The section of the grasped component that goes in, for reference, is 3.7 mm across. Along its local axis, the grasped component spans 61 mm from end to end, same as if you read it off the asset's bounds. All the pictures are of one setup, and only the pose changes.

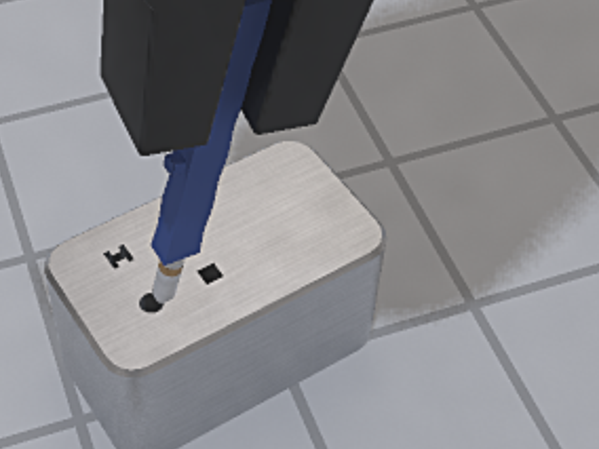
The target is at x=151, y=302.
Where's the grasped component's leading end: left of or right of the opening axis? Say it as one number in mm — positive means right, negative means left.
1.7
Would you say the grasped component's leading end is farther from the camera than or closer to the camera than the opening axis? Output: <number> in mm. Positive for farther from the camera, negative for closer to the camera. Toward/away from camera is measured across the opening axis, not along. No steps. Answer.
-6.1
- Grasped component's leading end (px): x=162, y=298

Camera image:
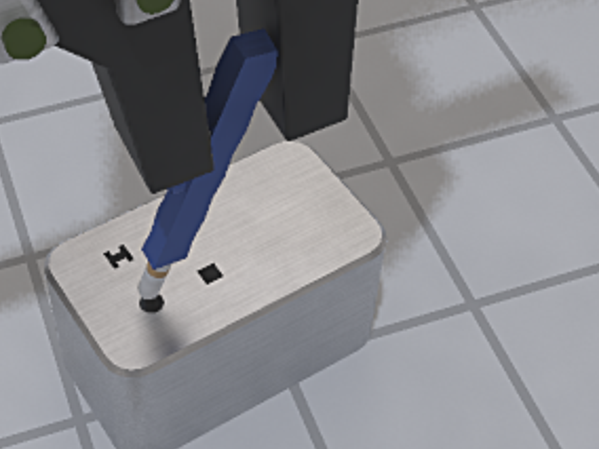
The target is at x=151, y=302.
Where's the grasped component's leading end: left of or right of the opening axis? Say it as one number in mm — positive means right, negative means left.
-0.8
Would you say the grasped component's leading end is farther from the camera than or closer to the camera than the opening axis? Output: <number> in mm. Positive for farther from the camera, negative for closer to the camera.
1.4
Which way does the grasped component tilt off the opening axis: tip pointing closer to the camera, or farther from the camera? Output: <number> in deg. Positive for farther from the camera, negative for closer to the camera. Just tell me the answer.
5
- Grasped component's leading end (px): x=146, y=294
